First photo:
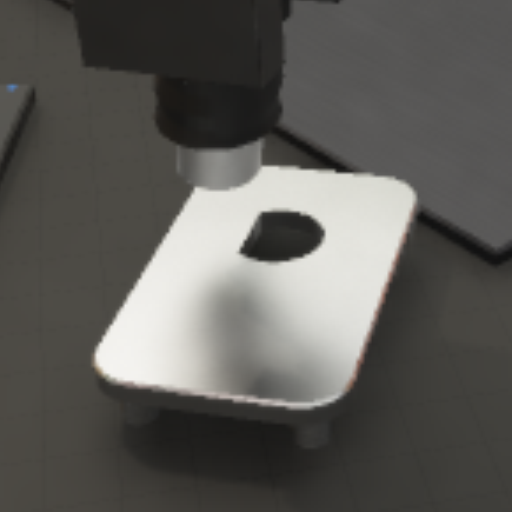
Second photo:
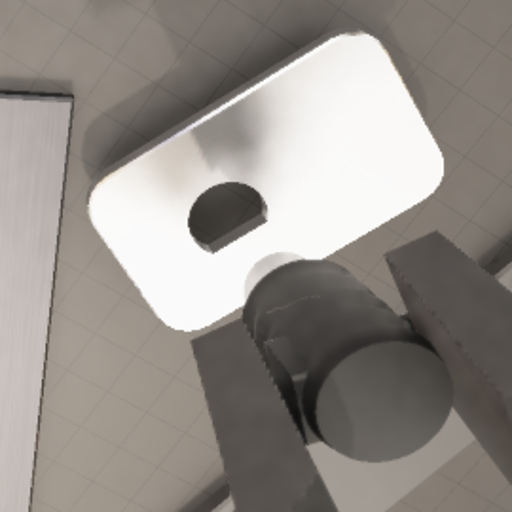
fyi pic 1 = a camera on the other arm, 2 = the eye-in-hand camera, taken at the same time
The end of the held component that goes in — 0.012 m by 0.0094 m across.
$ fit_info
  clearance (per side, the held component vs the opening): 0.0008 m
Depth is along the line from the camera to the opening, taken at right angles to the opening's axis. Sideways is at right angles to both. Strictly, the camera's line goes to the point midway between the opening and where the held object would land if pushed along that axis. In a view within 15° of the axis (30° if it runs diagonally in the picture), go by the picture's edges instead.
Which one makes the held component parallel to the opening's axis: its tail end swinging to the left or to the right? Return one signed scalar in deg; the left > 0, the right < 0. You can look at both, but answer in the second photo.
6
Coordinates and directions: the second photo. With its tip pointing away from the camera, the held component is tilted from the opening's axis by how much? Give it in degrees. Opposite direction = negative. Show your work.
If it were straight, the held component would be seen about 37° from end-on
It's seen about 31° from end-on
Its tail end leans 37 - 31 = 6° nearer to the camera, so its tip points further from the camera
Answer: 6
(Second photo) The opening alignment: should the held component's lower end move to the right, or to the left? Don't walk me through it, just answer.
Left
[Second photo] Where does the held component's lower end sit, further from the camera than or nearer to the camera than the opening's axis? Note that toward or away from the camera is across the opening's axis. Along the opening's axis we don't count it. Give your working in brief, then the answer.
The second photo: tip at (279, 287), opening at (228, 219)
The first photo: tip at (218, 165), opening at (277, 235)
Let g be the gap along the axis, d the offset away from the second photo's camera, and s the offset to the right in the second photo
s ≈ 1.2 mm
In the second photo it looks 12.5 mm out along the axis: 0.53 g + 0.85 d - 0.01 s = 12.5
In the first photo it looks 10.2 mm out along the axis: 0.84 g + 0.17 d - 0.52 s = 10.2
Solving: g = 11.3 mm, d = 7.7 mm
Answer: Further
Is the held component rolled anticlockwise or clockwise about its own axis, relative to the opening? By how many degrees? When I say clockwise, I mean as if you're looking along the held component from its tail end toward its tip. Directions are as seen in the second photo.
Clockwise, 19 degrees
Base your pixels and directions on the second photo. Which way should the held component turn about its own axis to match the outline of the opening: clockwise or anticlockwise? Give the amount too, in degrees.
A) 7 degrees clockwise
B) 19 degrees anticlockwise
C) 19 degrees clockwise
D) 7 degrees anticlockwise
B
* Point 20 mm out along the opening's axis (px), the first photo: (270, 112)
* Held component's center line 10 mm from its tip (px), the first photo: (218, 106)
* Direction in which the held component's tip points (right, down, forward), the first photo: [-0.06, 0.81, 0.58]
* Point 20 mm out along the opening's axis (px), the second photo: (269, 285)
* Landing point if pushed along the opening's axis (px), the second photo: (255, 249)
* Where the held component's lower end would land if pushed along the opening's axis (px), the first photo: (223, 234)
